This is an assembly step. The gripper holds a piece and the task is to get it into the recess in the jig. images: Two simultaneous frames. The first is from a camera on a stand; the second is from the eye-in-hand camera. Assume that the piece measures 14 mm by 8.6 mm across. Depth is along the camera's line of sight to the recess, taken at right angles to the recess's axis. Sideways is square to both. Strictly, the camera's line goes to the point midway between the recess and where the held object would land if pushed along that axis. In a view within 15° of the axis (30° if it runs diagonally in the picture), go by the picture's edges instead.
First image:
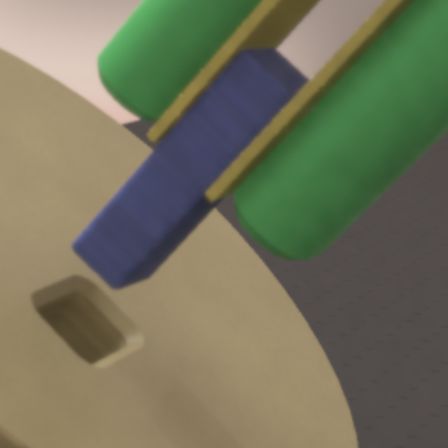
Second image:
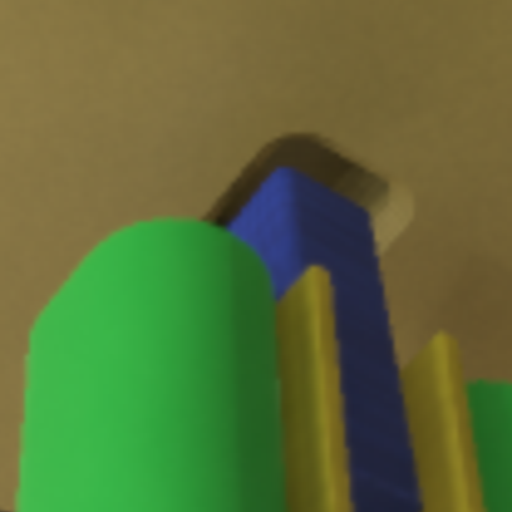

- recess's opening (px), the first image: (88, 319)
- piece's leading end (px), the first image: (110, 262)
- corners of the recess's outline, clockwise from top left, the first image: (35, 303), (86, 280), (139, 335), (90, 361)
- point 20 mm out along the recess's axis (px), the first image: (190, 210)
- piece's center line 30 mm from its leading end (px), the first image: (272, 82)
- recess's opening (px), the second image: (288, 241)
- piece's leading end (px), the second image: (273, 254)
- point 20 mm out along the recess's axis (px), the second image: (300, 419)
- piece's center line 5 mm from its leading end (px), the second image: (278, 294)
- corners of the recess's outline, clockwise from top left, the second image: (293, 140), (405, 202), (283, 333), (175, 278)
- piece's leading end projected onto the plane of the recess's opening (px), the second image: (270, 199)
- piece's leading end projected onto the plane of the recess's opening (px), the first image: (78, 297)

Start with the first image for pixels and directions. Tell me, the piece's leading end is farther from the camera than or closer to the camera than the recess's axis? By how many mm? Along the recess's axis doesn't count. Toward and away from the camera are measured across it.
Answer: farther, 3.1 mm

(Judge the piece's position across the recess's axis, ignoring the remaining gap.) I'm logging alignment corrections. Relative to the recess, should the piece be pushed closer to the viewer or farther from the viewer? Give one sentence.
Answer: It should be pushed closer to the viewer.

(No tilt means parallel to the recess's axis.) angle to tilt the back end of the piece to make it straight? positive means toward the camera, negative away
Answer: +4°

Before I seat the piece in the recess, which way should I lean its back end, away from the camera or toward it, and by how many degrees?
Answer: Toward the camera, by 4 degrees.

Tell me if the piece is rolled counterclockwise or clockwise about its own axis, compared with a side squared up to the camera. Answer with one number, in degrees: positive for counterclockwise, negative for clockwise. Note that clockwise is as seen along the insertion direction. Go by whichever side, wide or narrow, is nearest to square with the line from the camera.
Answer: -11

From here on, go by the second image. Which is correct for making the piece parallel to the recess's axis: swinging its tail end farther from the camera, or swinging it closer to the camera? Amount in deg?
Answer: farther, 4 deg

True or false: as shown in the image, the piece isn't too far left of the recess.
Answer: False
